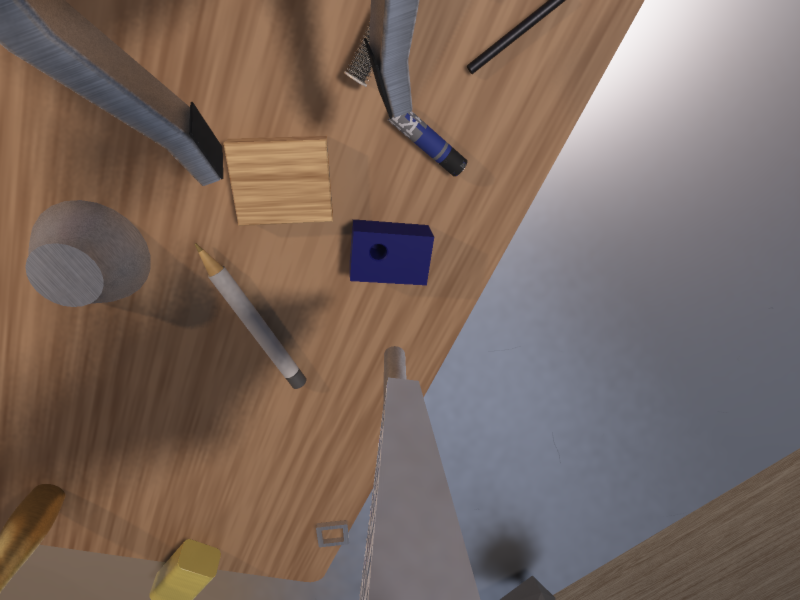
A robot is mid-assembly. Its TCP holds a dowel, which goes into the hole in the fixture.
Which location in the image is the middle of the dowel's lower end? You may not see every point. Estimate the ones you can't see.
(394, 354)

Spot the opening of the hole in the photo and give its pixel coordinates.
(378, 252)

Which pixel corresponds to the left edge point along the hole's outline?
(370, 254)

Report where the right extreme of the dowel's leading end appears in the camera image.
(405, 353)

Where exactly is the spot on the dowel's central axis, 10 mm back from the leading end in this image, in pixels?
(394, 370)

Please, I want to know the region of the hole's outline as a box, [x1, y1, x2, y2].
[370, 244, 387, 260]

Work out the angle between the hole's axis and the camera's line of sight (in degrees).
23°

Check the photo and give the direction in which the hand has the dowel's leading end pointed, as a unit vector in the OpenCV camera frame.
[-0.02, -0.48, 0.88]

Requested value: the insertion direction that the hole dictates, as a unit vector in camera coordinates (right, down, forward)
[-0.11, -0.47, 0.88]

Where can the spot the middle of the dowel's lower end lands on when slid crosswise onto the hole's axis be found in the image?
(392, 325)

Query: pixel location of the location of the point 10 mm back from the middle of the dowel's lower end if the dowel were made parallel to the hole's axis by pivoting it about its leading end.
(397, 370)

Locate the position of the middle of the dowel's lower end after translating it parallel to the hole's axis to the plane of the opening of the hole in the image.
(380, 275)

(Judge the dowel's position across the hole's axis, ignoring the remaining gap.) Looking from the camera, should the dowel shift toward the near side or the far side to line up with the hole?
Near side

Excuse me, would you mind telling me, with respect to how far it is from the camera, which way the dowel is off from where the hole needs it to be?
Too far from the camera

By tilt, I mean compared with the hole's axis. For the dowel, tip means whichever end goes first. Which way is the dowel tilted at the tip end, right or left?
Right

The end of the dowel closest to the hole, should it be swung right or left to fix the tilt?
It should be swung left.
